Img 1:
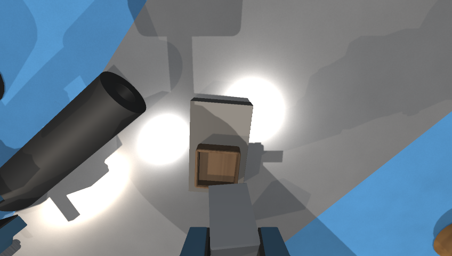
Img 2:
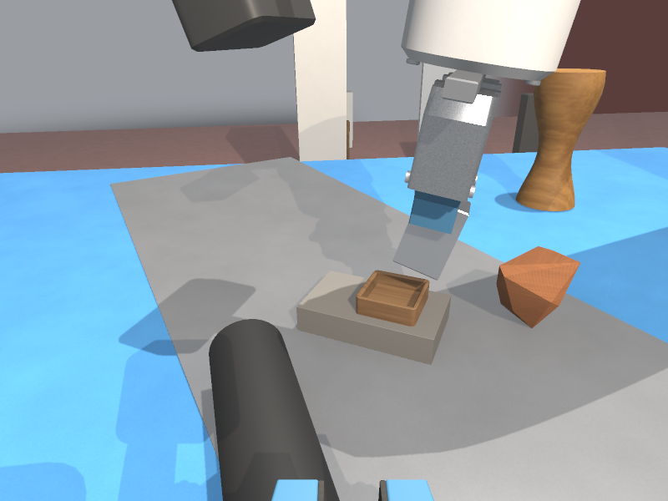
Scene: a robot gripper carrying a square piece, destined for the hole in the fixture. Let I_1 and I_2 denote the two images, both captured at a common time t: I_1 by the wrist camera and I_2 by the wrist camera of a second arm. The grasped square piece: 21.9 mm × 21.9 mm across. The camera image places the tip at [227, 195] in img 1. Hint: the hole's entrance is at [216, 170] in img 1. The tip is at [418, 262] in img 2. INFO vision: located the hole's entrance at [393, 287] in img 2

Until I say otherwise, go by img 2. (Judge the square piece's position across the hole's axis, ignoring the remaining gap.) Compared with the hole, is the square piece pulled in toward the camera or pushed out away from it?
Pushed out
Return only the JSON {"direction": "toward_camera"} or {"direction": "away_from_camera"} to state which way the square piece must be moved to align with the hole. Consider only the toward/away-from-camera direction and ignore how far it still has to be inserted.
{"direction": "toward_camera"}
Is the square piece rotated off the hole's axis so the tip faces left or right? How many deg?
18 degrees left
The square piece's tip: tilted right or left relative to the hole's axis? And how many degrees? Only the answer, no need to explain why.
18 degrees left
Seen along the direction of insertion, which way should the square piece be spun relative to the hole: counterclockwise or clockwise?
It should be spun clockwise.
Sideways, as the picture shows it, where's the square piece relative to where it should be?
Too far right
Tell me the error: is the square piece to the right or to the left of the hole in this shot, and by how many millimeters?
To the right, 10.6 millimeters
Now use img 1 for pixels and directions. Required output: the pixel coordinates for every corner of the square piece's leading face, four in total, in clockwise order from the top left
[209, 185], [245, 182], [242, 203], [210, 206]
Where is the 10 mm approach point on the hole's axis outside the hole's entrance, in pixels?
[216, 179]
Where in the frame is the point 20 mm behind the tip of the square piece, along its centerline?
[231, 228]
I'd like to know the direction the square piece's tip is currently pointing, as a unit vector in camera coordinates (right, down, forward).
[-0.10, -0.58, 0.81]
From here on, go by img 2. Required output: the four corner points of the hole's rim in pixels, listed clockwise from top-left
[377, 271], [425, 280], [412, 306], [360, 295]
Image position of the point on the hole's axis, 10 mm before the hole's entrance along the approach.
[394, 269]
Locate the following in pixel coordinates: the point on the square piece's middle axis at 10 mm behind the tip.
[426, 244]
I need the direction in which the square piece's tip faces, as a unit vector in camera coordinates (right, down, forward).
[-0.30, 0.86, 0.42]
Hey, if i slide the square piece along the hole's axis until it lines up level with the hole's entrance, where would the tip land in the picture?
[416, 284]
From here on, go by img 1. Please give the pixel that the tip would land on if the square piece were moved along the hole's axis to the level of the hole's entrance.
[227, 183]
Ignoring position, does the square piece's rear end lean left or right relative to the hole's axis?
Right
